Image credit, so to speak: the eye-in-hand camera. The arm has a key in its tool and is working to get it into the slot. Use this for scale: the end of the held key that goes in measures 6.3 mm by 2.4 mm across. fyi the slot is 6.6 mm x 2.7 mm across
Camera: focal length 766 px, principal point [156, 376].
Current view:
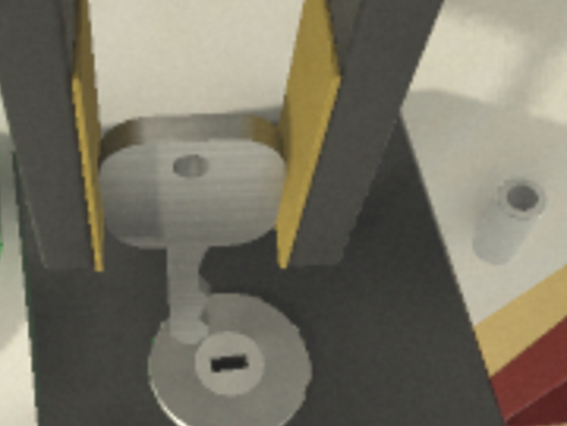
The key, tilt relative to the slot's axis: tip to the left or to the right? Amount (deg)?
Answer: Right, 3°

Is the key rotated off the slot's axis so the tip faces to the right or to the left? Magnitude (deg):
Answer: Right, 3°

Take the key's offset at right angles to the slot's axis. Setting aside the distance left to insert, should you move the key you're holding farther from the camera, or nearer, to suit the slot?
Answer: Farther

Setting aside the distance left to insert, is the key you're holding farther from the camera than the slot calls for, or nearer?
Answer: Nearer

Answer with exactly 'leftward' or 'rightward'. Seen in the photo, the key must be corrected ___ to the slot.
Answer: rightward

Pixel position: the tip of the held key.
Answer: [190, 336]

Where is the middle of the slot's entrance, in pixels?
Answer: [229, 363]

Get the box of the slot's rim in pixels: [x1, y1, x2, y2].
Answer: [209, 353, 249, 372]

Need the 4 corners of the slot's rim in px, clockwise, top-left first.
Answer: [209, 358], [246, 353], [249, 367], [212, 372]

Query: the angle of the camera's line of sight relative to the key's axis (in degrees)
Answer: 24°

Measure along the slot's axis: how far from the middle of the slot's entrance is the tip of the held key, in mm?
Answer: 12 mm

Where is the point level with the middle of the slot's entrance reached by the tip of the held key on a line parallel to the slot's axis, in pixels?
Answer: [187, 365]

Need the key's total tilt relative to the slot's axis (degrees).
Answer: 3°
